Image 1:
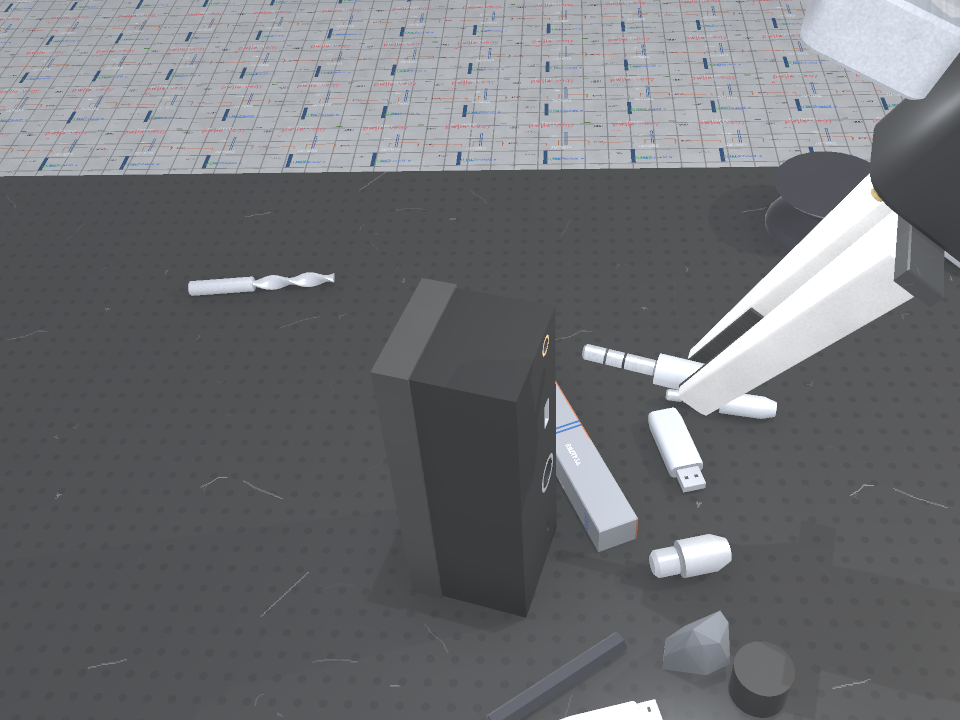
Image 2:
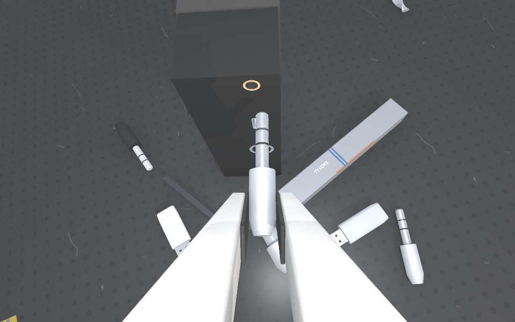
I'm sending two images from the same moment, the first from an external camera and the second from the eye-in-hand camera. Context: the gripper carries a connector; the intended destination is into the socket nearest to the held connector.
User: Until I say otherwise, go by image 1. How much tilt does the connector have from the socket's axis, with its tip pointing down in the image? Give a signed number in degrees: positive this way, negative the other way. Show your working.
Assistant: Tip at [583, 351]
30 mm back along its center line: [656, 368]
If it were straight, that would be at [657, 365]
The difference has a component of 3.4 px down in the image
At about 2.52 px/mm, that's 3.4 / 2.52 = 1.3 mm
Its tail end leans asin(1.3 / 30) = 2° that way, so its tip points up in the image
=> -2
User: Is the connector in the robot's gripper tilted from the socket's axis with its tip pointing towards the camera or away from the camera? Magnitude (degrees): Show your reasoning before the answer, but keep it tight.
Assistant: If it were straight, the connector would be seen about 81° from end-on
It's seen about 83° from end-on
Its tail end leans 83 - 81 = 2° away from the camera, so its tip points towards the camera
=> 2 degrees towards
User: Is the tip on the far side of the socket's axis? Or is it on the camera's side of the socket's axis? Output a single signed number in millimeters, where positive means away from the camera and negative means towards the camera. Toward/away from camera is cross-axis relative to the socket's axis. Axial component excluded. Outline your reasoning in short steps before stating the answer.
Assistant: Image 1: tip at [583, 351], socket at [545, 345]
Image 2: tip at [262, 113], socket at [251, 85]
Let g be the gap along the axis, d the offset away from image 1's camera, and s the offset downward in image 1
s ≈ -0.7 mm
In image 1 it looks 15.3 mm out along the axis: 0.98 g + 0.2 d = 15.3
In image 2 it looks 5.3 mm across the axis (right is positive): 0.76 d - 0.65 s = 5.3
Solving: g = 14.3 mm, d = 6.4 mm
=> +6.4
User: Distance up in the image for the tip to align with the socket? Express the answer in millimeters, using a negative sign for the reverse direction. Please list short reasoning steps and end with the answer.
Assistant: Tip at [583, 351], socket at [545, 345]
Gap along the axis ≈ 14.3 mm
Pushed straight in, it lands at [549, 344]
Its miss has a component of 1.7 px up in the image
Scale that way ≈ 2.48 px/mm
Offset = 1.7 / 2.48 = 0.7 mm
=> -0.7
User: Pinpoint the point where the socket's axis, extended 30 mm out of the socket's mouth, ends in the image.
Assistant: [619, 359]
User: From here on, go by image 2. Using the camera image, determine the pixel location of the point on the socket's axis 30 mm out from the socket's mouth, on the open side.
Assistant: [251, 138]
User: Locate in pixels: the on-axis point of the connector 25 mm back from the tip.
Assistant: [262, 160]
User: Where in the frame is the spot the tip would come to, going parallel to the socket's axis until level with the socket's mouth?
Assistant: [261, 89]
